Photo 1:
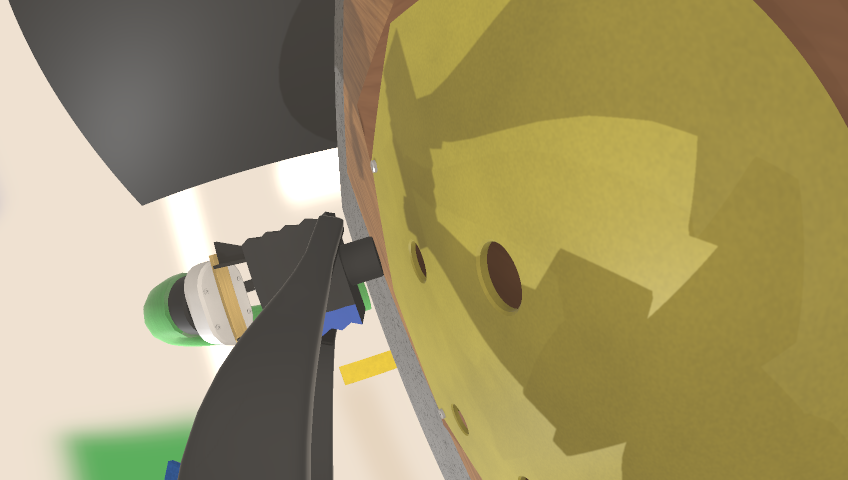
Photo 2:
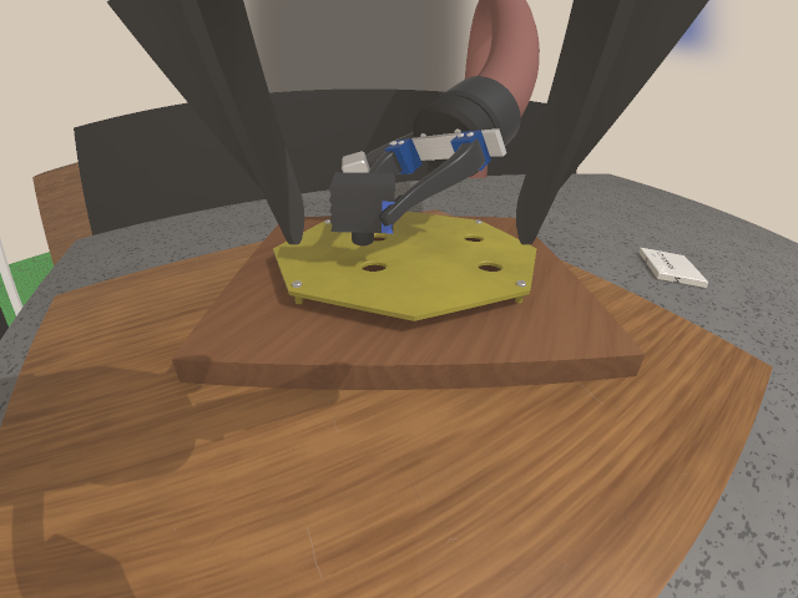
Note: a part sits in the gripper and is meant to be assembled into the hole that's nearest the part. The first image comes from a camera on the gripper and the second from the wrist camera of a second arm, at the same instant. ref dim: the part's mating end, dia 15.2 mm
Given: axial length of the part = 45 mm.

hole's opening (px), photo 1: (417, 261)
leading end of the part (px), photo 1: (377, 255)
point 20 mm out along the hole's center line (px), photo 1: (368, 276)
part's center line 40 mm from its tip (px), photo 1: (277, 286)
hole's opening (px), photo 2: (373, 266)
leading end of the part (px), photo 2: (362, 240)
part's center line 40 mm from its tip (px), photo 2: (362, 185)
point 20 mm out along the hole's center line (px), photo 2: (373, 237)
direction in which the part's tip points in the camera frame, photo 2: [-0.05, 0.76, 0.64]
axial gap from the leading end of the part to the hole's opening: 15.8 mm
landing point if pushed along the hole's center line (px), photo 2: (363, 261)
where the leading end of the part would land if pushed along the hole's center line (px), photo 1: (418, 244)
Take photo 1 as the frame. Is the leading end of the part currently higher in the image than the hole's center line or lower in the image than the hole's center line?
higher
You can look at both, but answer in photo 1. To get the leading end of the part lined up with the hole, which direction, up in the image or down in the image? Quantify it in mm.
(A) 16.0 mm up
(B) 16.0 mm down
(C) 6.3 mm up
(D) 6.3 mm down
D
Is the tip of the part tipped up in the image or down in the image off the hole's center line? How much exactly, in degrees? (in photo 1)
up, 1°
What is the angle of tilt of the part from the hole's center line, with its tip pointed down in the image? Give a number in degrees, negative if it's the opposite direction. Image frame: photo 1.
-1
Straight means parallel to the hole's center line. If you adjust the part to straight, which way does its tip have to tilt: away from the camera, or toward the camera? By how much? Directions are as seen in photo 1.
Away from the camera, 12 degrees
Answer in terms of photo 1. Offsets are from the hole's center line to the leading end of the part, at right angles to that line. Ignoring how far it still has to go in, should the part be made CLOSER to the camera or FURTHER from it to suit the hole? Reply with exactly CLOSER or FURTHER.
FURTHER
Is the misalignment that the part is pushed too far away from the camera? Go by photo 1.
No
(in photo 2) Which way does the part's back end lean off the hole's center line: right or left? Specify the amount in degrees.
right, 2°
